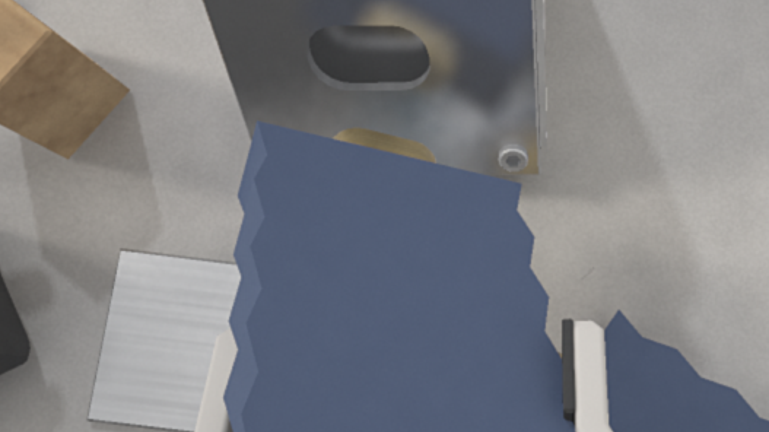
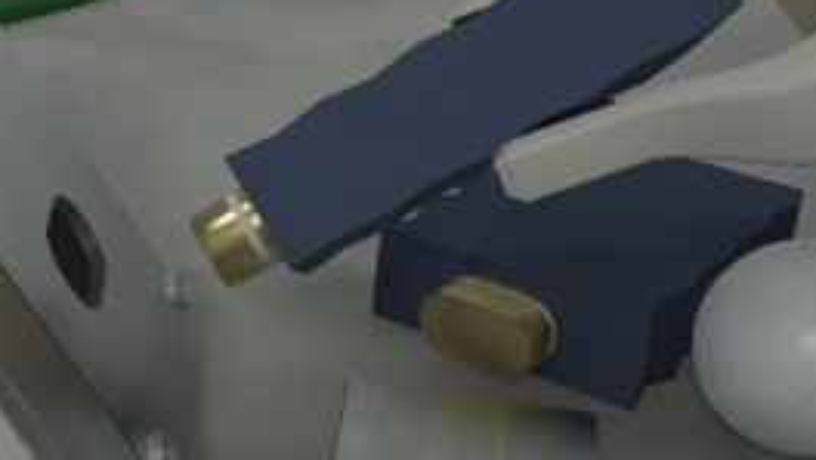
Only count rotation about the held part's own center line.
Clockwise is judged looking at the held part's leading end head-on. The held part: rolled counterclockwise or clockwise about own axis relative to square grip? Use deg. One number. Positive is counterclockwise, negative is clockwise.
26
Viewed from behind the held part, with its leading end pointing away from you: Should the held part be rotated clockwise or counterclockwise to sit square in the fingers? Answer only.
counterclockwise
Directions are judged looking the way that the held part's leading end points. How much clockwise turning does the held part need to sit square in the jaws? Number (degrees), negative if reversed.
-26
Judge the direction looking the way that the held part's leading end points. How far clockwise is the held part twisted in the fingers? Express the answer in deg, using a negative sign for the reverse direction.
26
